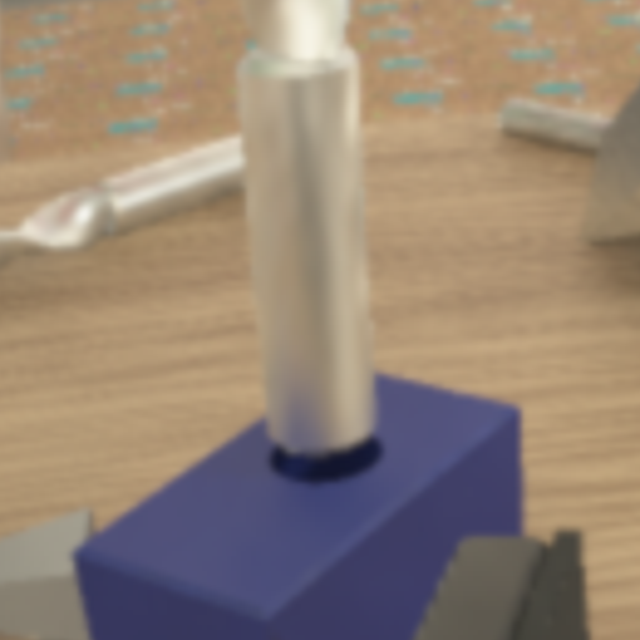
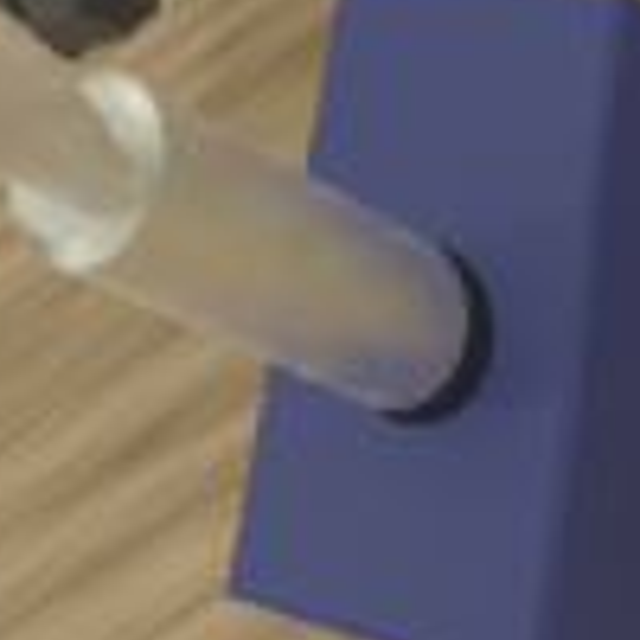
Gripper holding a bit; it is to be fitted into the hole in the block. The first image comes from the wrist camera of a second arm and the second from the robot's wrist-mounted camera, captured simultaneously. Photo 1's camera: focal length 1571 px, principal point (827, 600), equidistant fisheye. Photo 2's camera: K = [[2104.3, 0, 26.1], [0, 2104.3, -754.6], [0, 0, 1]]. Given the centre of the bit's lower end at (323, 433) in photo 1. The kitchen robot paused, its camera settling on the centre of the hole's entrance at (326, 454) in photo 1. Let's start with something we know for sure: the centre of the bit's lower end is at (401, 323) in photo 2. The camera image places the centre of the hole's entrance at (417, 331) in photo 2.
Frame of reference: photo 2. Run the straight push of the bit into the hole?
Yes. It's lined up and straight, so guide it straight in.
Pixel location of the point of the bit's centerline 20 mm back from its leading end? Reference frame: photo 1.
(306, 225)
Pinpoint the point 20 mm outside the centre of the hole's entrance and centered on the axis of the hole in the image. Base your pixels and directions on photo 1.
(308, 248)
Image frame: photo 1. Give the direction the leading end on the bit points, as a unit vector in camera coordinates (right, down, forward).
[-0.08, 0.83, 0.56]
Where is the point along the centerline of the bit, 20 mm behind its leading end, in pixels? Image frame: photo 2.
(230, 238)
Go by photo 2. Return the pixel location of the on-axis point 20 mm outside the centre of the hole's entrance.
(249, 249)
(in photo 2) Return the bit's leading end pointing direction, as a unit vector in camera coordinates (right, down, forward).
[0.59, 0.54, 0.59]
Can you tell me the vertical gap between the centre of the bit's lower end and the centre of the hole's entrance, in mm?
2
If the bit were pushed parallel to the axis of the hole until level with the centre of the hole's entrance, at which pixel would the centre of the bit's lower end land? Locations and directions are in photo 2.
(418, 331)
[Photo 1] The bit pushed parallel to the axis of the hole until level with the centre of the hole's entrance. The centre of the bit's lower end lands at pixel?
(325, 454)
